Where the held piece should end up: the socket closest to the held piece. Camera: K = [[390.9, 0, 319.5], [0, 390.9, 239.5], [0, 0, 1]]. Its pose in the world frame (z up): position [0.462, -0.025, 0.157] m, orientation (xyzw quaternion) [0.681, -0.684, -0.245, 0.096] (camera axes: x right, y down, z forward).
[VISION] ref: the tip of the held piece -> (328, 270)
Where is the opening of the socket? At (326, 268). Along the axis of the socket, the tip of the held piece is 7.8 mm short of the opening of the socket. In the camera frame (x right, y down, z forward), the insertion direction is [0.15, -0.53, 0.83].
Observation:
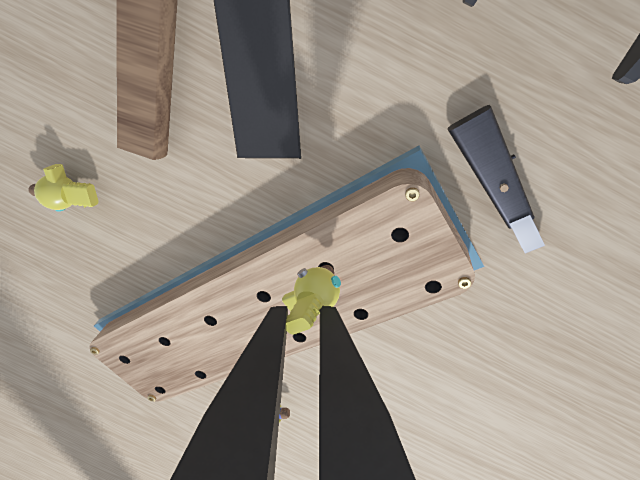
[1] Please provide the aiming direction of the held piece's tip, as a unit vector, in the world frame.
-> [0.06, -0.14, -0.99]
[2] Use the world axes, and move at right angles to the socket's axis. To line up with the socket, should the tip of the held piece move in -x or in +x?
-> -x
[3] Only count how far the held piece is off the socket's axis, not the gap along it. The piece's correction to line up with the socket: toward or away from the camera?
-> Away
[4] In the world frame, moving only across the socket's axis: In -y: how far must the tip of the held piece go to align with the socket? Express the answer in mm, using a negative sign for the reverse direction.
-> -2
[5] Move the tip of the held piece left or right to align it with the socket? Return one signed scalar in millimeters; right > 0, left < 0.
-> -1
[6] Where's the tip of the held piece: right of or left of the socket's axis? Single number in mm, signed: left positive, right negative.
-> -1
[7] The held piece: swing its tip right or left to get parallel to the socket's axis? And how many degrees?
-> 10.3° left
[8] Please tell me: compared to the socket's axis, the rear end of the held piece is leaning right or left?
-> Left
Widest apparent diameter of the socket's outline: 16 px
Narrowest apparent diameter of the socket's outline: 13 px
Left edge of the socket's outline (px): (318, 266)
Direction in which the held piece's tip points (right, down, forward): [0.33, -0.51, 0.80]
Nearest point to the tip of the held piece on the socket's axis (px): (323, 279)
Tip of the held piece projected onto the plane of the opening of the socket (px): (330, 258)
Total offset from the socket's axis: 6 mm
